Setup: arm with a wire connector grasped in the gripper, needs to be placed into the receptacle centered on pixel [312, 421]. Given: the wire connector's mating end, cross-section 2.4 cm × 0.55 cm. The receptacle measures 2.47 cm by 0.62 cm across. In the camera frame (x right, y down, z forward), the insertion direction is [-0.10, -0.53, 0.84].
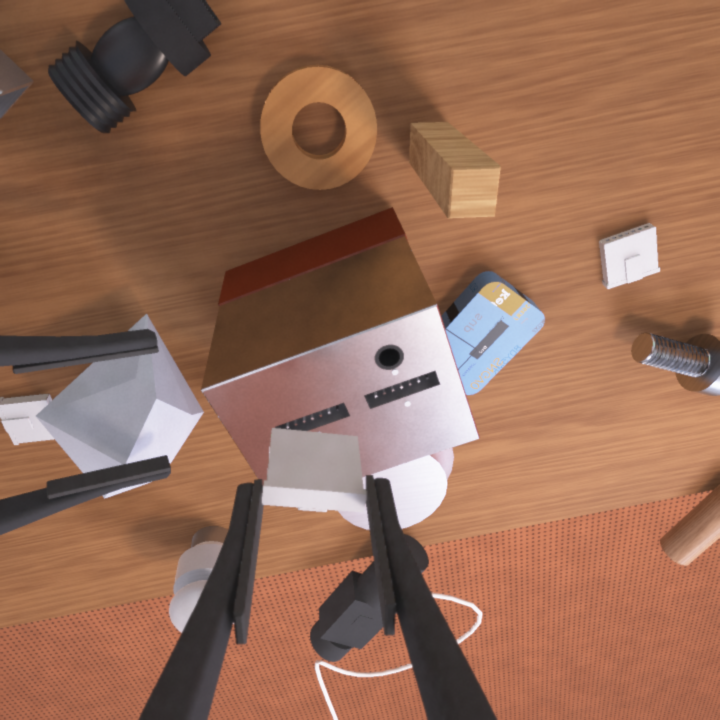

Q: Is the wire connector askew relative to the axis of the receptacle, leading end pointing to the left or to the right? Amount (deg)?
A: 1.6 degrees right
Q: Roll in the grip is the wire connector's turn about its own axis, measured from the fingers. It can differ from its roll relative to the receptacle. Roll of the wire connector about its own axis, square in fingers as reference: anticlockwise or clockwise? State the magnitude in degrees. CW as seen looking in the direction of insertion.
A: 9.2 degrees clockwise
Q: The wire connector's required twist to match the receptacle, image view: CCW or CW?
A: CCW
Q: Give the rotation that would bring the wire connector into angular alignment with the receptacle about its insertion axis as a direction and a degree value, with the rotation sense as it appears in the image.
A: anticlockwise 30.1 deg
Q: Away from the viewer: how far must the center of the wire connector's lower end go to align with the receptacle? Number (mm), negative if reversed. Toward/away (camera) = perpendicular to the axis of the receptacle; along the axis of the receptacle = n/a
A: 14.8
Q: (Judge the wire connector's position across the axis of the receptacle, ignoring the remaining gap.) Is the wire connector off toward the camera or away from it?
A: toward
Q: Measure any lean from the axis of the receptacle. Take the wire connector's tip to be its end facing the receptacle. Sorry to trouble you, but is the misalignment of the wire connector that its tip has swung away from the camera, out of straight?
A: Yes
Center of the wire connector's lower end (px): (313, 439)
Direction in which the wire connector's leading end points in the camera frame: [-0.08, -0.50, 0.86]
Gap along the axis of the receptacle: 26.7 mm
